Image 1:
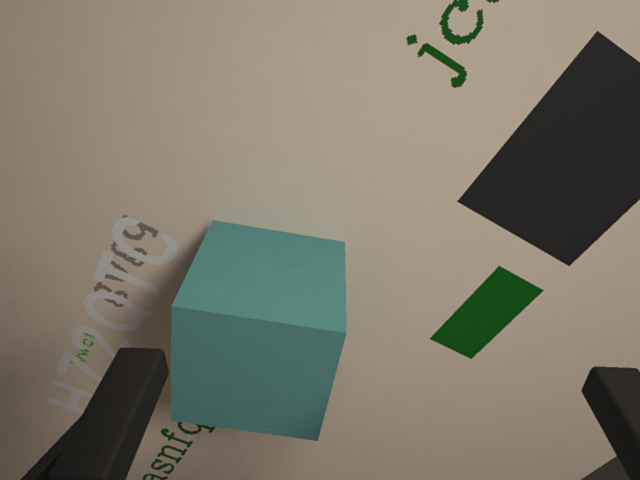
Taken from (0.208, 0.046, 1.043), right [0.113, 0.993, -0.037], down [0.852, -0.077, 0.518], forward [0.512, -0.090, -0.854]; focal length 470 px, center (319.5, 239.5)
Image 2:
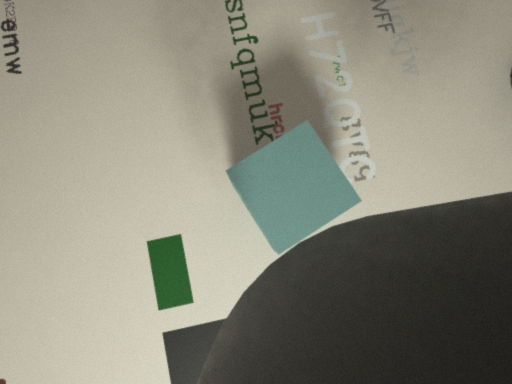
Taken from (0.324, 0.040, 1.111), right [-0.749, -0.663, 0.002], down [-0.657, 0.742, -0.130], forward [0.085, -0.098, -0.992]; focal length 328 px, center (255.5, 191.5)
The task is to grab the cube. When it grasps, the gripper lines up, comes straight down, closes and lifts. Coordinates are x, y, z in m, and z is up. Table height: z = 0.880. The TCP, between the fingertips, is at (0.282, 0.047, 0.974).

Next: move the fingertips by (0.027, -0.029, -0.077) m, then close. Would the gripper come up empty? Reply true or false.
false

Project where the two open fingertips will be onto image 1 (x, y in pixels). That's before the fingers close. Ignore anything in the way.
(178, 268) and (402, 277)

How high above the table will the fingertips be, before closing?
0.017 m

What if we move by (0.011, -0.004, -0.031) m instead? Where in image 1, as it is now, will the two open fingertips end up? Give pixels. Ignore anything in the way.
(200, 307) and (514, 319)
